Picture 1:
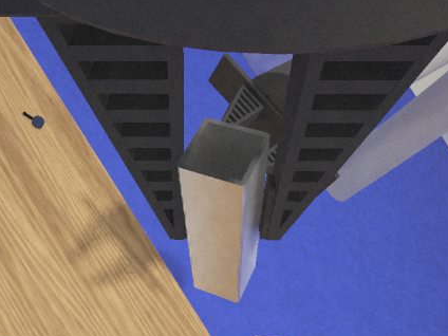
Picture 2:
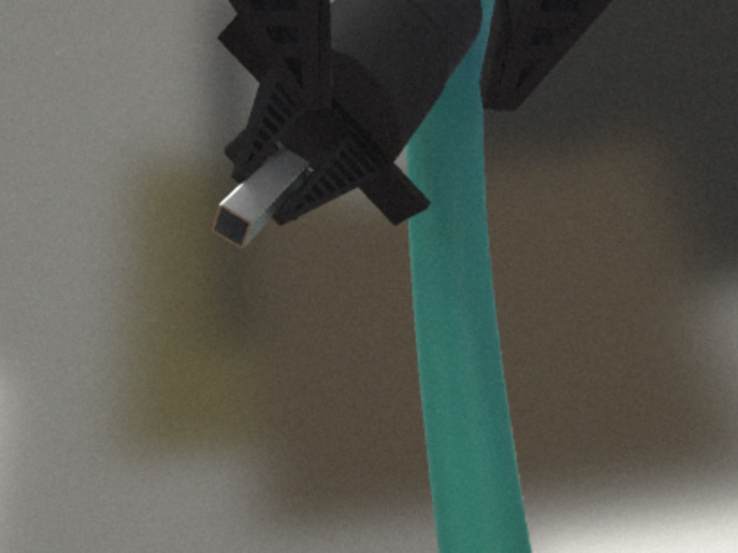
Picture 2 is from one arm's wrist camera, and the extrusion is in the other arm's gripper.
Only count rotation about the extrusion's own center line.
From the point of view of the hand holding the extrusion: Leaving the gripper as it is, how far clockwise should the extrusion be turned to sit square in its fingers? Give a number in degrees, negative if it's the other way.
-24

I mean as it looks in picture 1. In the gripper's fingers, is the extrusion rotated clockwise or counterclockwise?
Clockwise

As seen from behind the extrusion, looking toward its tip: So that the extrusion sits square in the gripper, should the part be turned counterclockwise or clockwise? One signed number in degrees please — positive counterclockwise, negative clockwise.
24

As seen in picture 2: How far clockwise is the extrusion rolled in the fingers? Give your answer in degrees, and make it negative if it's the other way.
-24

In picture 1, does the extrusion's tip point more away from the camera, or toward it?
Away

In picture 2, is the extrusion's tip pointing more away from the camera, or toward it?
Toward
